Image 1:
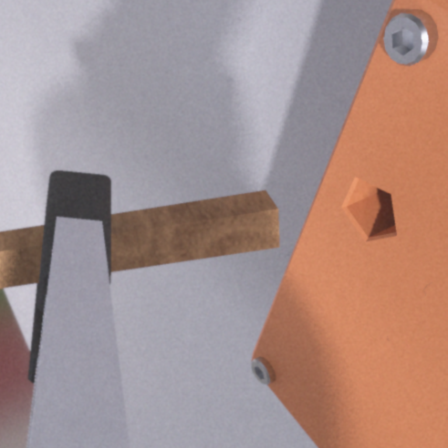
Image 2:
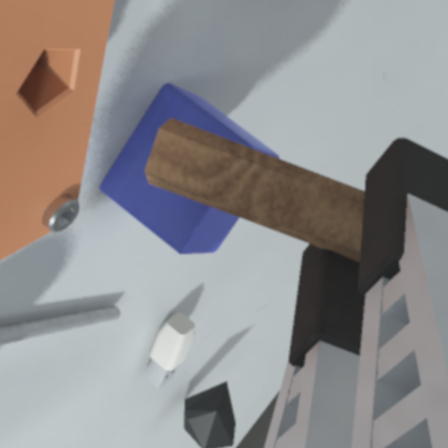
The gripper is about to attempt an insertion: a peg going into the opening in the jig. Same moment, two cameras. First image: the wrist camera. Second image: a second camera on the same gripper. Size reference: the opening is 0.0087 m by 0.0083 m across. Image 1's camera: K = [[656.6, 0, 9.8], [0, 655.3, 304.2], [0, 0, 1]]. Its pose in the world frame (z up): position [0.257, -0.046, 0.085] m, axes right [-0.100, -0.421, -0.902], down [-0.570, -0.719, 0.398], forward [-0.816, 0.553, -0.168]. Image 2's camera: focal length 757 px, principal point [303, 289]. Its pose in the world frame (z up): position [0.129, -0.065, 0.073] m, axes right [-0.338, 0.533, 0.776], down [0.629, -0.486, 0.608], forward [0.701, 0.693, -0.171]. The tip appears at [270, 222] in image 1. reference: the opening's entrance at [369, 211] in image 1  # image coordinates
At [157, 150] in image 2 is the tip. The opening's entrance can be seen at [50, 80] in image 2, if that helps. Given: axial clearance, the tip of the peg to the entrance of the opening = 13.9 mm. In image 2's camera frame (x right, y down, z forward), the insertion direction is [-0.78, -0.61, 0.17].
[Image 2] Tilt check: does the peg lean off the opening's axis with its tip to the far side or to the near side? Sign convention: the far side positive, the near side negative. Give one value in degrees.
-13.2

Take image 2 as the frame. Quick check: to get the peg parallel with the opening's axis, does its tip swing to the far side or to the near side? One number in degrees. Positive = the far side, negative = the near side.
13.2

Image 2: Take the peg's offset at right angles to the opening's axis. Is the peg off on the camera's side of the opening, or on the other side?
the other side

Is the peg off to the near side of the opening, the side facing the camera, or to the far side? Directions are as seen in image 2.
far

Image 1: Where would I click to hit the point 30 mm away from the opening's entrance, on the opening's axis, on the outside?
[181, 297]

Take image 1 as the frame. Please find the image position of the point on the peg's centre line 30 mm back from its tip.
[49, 255]

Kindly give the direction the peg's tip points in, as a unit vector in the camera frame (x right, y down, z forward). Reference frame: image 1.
[0.98, -0.14, -0.10]

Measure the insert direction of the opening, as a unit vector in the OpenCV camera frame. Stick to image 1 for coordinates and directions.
[0.90, -0.40, 0.17]

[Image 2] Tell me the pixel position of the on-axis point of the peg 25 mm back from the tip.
[354, 224]

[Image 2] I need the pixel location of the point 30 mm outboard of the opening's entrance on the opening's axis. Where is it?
[247, 233]

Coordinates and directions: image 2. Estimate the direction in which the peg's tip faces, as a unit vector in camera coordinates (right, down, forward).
[-0.94, -0.35, -0.05]

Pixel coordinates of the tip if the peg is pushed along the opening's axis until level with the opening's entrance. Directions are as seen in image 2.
[72, 84]

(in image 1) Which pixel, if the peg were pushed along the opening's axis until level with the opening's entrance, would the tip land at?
[354, 184]

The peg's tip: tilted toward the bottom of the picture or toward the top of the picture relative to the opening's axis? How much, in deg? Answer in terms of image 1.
Down, 16.6°

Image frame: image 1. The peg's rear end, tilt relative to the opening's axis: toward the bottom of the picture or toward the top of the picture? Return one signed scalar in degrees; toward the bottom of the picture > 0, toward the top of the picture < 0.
-16.6
